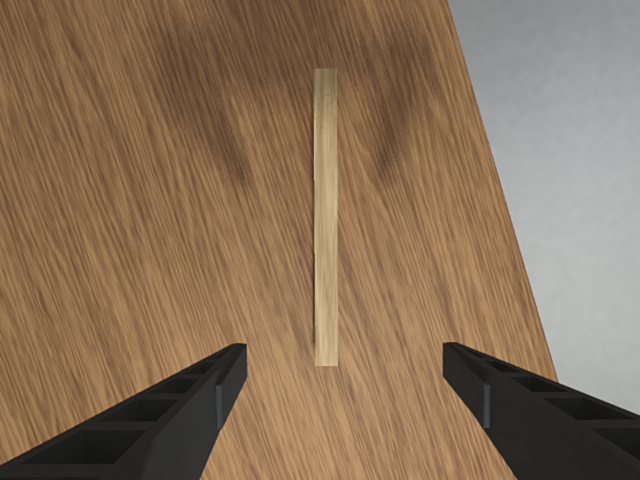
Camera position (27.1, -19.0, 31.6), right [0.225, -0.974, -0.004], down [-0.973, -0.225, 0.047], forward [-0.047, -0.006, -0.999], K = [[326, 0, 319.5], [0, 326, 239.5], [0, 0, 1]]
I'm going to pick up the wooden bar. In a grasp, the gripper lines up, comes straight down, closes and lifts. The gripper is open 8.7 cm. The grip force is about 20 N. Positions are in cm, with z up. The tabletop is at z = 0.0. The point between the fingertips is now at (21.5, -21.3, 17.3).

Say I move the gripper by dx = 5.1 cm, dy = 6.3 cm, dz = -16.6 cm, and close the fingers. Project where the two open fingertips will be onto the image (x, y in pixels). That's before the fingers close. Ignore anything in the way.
(233, 221) and (325, 220)

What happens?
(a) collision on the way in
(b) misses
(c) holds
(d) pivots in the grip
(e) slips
a
